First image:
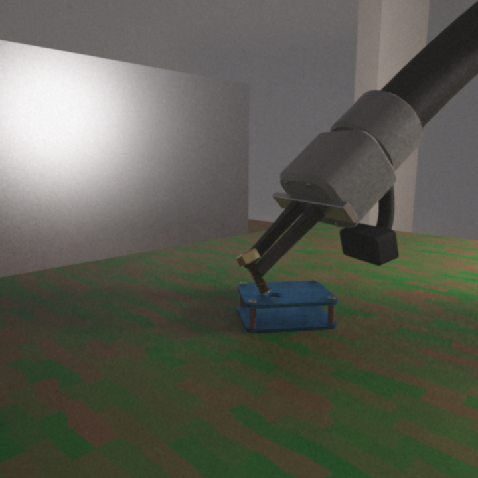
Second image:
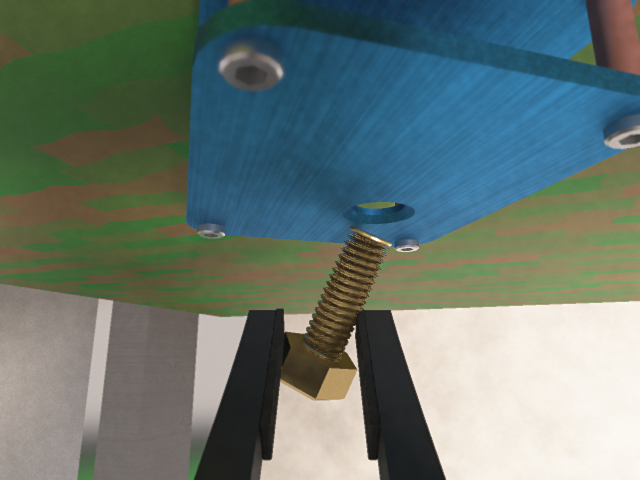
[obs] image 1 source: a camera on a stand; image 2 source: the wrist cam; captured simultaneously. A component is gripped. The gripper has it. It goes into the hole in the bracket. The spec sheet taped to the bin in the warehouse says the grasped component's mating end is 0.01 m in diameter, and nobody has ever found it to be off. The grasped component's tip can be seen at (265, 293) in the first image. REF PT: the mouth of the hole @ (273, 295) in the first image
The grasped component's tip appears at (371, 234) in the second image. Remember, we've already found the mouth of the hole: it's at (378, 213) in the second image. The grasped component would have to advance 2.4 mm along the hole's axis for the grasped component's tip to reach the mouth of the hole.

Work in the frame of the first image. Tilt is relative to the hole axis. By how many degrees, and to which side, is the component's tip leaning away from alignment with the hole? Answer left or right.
27 degrees, right

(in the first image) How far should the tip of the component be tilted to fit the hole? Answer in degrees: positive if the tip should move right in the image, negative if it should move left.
-27°

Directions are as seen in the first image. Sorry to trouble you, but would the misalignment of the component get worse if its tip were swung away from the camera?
No

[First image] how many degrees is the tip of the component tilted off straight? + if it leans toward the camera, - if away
+13°

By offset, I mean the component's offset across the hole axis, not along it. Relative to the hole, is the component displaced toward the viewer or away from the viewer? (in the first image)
Toward the viewer

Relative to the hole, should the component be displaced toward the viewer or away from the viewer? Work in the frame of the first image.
Away from the viewer
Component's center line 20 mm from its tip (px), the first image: (254, 270)
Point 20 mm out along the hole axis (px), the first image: (274, 270)
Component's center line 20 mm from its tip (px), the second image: (334, 318)
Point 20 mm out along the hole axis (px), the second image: (381, 314)
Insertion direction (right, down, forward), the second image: [0.00, -0.97, 0.25]
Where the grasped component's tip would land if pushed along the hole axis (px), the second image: (371, 223)
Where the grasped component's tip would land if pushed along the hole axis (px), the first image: (265, 296)

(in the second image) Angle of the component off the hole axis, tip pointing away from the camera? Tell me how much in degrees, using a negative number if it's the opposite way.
-17

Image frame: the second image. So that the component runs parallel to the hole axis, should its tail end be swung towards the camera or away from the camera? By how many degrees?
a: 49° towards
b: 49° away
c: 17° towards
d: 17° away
c
